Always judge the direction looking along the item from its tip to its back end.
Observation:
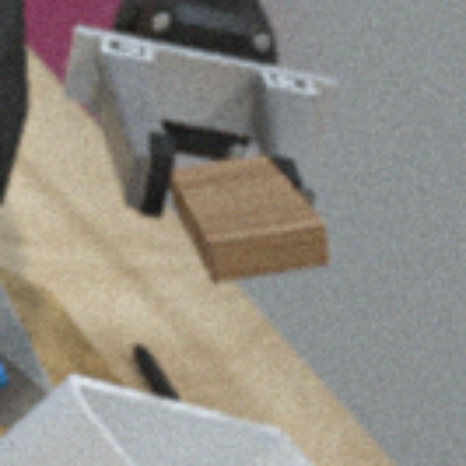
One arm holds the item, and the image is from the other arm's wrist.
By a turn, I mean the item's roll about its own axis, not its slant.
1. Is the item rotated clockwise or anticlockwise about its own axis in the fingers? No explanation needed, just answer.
Anticlockwise
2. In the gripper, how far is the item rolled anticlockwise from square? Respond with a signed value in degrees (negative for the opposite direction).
19
